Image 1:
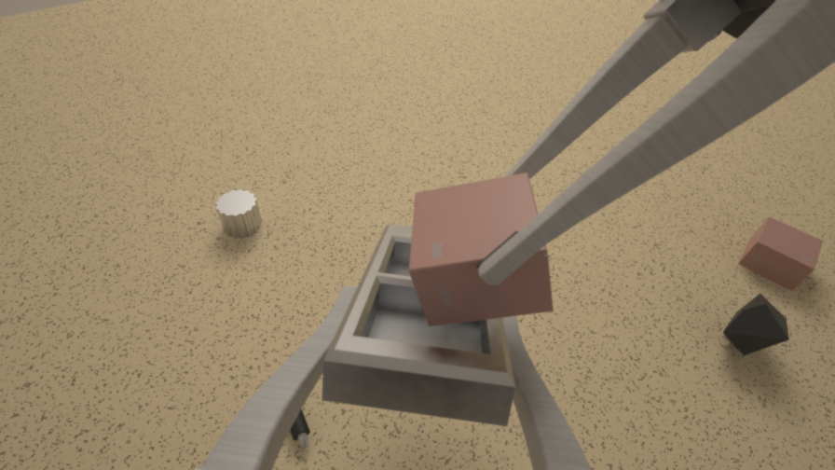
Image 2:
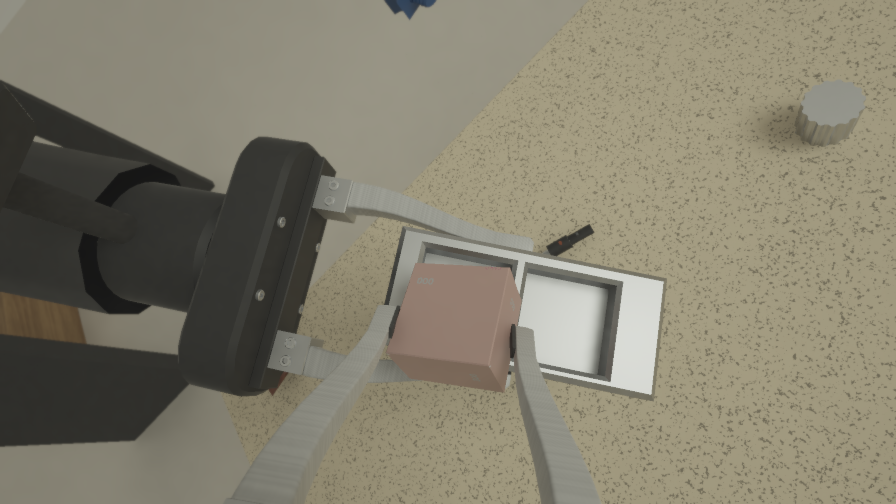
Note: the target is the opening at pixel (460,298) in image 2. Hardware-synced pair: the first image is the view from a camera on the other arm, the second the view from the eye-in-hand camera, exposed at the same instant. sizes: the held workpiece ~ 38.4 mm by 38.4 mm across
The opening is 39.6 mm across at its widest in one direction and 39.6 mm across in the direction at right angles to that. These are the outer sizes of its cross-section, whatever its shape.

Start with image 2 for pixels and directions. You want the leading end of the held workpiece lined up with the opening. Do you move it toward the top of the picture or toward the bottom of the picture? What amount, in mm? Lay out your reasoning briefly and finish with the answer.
Leading end at (466, 339), opening at (460, 298)
Gap along the axis ≈ 12.7 mm
Pushed straight in, it lands at (465, 341)
Its miss has a component of 42.7 px toward the bottom of the picture
Scale that way ≈ 2.34 px/mm
Offset = 42.7 / 2.34 = 18.2 mm
Answer: 18.2 mm up
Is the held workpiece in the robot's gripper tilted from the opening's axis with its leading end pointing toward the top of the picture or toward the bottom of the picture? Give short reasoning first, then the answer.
Leading end at (466, 339)
20 mm back along its center line: (452, 316)
If it were straight, that would be at (468, 336)
The difference has a component of 20.8 px toward the top of the picture
At about 2.76 px/mm, that's 20.8 / 2.76 = 7.5 mm
Its back end leans asin(7.5 / 20) = 22° that way, so its leading end points toward the bottom of the picture
Answer: down
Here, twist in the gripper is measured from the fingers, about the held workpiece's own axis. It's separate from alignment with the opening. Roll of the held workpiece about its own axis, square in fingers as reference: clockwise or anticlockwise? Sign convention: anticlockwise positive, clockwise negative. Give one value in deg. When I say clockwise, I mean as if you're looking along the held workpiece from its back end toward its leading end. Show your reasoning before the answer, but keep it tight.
Across its leading end, its midline runs from (424, 334) to (512, 344)
Square in the fingers, that would run from (423, 339) to (513, 340)
So it's rolled about 6° clockwise
Answer: -6
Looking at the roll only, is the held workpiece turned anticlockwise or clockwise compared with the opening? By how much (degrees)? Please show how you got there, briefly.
Across its leading end, its midline runs from (424, 334) to (512, 344)
Matched to the opening, that would run from (424, 334) to (512, 345)
So it's rolled about 0°
Answer: 0 degrees
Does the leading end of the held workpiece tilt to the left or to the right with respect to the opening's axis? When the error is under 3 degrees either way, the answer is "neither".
right
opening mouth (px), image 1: (429, 310)
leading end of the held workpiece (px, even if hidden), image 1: (485, 275)
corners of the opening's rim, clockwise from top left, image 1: (380, 278), (484, 291), (492, 350), (360, 333)
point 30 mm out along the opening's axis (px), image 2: (462, 287)
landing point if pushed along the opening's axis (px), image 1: (479, 308)
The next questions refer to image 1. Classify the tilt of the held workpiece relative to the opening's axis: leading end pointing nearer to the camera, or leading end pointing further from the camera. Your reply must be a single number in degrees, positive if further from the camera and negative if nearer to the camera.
23
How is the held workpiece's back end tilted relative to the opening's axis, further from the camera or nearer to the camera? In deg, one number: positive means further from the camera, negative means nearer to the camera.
-23
